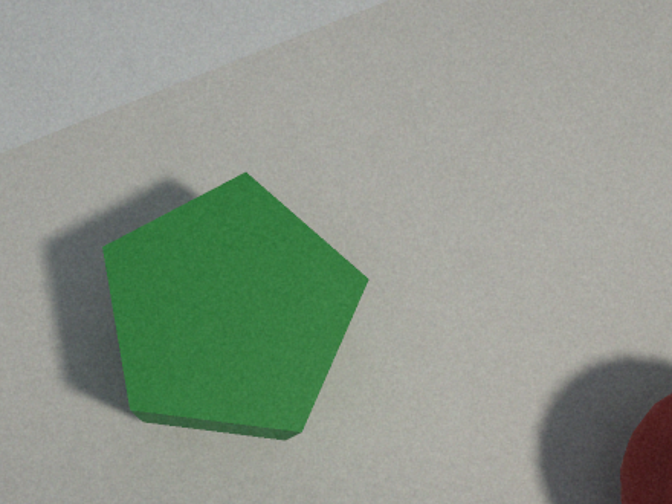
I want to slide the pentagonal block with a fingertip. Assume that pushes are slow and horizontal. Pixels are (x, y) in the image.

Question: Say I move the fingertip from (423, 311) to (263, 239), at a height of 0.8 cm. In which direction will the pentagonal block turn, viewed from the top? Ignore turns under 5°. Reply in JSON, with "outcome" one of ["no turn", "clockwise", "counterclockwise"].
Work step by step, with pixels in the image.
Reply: In the image, it goes mostly left.
The center of mass is at (227, 321). Projected to the push's height, it's at (226, 329).
The push's line passes above the center of mass.
Pushing left, above the center of mass, turns it counterclockwise.
Answer: {"outcome": "counterclockwise"}
